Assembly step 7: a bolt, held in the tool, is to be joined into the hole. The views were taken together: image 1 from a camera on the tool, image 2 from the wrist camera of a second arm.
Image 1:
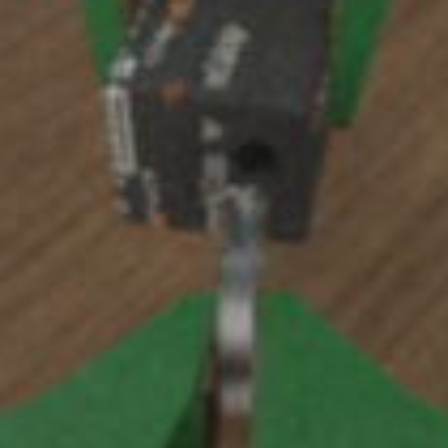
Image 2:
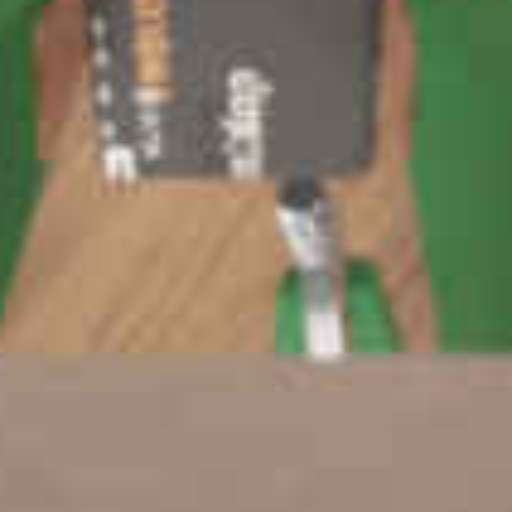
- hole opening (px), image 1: [257, 161]
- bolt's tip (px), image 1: [241, 200]
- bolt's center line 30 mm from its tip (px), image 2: [339, 324]

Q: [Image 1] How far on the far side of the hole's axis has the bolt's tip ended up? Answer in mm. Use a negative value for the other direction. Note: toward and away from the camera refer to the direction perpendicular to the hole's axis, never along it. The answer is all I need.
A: -1.7
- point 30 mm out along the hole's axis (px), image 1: [209, 328]
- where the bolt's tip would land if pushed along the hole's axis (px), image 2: [301, 128]
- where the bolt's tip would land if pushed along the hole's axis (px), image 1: [255, 151]

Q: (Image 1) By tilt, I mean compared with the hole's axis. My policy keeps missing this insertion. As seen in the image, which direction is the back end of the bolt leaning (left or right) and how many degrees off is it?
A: Right, 13 degrees
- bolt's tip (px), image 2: [300, 193]

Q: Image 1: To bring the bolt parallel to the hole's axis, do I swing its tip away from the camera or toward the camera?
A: away

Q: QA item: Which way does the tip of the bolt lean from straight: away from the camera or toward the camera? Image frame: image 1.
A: The tip leans 9° toward the camera.
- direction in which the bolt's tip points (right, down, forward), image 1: [-0.02, -0.84, 0.54]

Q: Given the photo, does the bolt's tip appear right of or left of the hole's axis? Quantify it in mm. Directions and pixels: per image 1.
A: left, 0.5 mm
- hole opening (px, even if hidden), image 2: [302, 117]
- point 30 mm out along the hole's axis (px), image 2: [299, 303]
